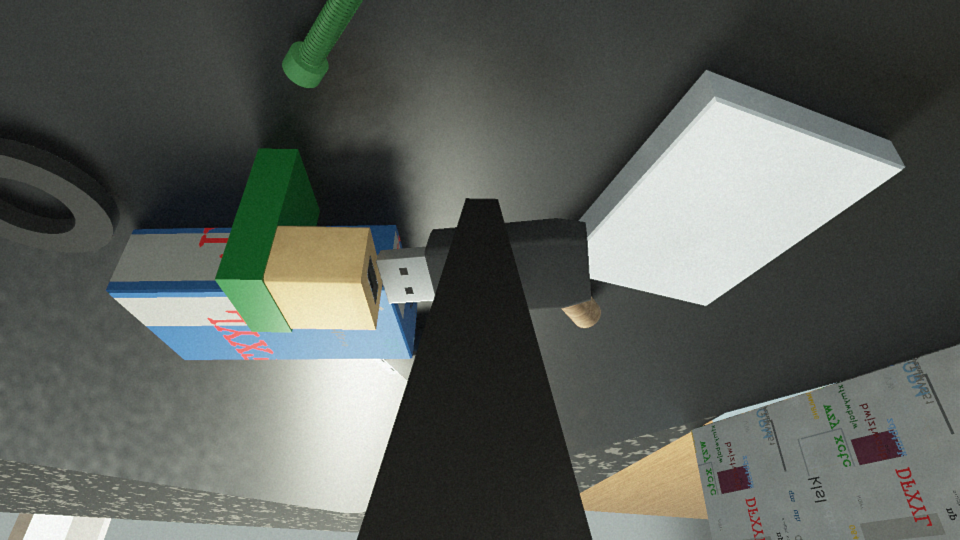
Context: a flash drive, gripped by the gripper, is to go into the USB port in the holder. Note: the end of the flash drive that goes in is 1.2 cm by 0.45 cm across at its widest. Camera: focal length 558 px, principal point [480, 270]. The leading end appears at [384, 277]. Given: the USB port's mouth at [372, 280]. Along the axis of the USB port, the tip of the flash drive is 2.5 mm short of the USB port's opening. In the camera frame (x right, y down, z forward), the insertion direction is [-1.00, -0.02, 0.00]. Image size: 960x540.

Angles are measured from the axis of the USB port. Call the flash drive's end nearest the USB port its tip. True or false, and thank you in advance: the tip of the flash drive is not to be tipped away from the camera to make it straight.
True
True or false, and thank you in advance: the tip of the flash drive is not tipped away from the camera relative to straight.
False
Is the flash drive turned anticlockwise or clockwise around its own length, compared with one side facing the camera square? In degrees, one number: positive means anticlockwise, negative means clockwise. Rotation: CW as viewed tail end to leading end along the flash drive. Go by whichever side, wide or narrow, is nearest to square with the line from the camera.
34
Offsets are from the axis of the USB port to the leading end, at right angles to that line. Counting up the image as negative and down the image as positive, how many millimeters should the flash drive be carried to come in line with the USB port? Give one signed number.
+0.8 mm
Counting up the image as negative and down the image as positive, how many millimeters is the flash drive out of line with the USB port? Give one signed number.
-0.8 mm
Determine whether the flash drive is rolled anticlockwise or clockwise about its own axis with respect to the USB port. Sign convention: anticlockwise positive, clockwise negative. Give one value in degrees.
-22
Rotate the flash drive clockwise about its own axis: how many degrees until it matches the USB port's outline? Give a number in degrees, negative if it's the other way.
-22
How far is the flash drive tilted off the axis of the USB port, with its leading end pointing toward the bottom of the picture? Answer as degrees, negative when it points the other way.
5
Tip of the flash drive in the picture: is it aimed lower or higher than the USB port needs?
lower
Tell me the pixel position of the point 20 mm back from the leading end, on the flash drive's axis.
[470, 270]
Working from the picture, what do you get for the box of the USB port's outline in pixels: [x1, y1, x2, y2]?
[367, 255, 378, 304]
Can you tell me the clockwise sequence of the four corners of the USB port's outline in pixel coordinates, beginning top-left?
[370, 255], [378, 286], [375, 304], [367, 274]
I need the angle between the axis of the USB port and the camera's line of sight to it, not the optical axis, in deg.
79
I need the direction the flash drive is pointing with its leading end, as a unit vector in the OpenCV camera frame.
[-0.98, 0.08, 0.17]
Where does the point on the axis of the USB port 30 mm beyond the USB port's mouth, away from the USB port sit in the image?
[505, 283]
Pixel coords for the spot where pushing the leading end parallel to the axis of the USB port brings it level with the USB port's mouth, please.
[373, 277]
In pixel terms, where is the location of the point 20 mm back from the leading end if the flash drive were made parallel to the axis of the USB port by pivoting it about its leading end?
[472, 278]
